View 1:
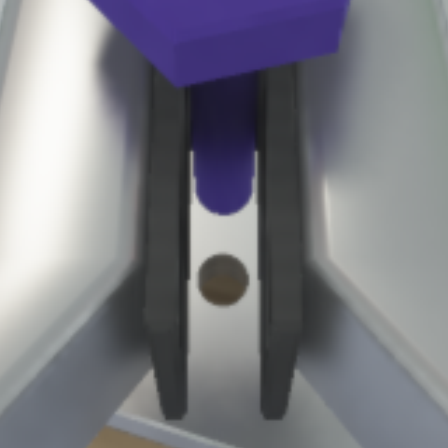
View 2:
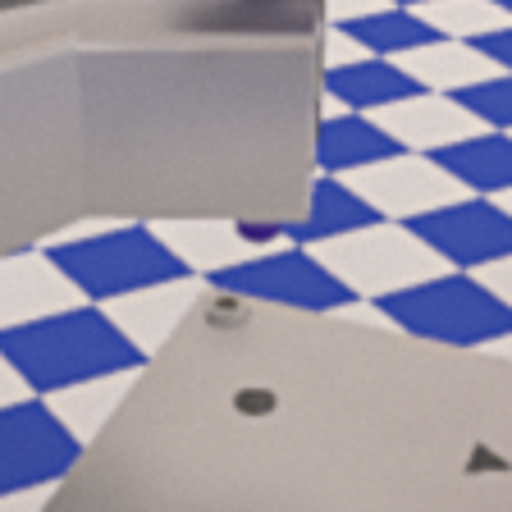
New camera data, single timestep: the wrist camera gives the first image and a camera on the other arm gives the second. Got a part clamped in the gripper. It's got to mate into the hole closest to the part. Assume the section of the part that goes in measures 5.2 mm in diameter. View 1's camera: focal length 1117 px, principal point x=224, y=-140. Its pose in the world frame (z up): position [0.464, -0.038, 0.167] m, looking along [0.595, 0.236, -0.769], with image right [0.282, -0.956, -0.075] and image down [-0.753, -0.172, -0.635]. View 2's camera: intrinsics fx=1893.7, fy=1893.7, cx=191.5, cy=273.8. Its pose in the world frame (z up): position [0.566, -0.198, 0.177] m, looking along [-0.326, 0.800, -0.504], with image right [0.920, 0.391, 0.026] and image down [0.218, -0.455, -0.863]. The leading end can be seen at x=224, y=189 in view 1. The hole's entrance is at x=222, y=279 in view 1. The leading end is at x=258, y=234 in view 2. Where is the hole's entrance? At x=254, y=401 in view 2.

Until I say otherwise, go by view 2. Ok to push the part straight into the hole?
Yes. It's lined up and straight, so push it straight in.
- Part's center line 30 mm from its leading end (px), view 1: x=224, y=18
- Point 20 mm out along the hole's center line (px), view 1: x=223, y=209
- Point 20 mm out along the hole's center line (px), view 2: x=257, y=266
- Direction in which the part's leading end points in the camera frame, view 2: [0.00, 0.83, 0.56]
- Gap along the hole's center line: 24.5 mm
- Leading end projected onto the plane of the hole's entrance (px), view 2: x=255, y=402
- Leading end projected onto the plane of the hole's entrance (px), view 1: x=223, y=278
